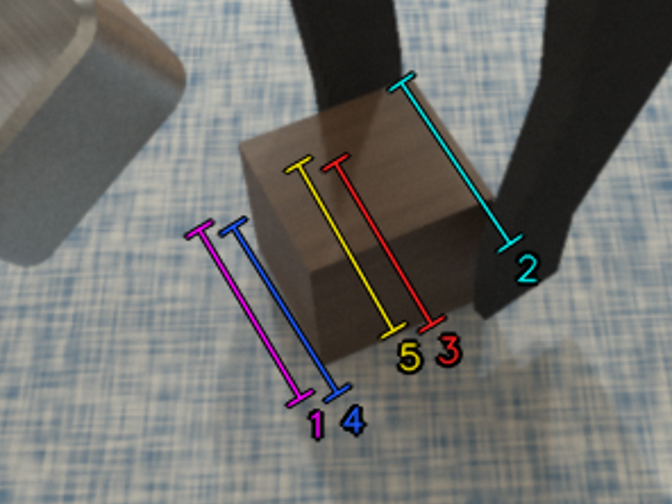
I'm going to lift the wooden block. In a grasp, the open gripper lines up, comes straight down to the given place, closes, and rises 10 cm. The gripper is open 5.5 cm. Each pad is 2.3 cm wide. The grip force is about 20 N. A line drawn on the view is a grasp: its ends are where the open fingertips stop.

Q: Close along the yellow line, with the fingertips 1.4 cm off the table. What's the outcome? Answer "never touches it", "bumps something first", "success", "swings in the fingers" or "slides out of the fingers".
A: success
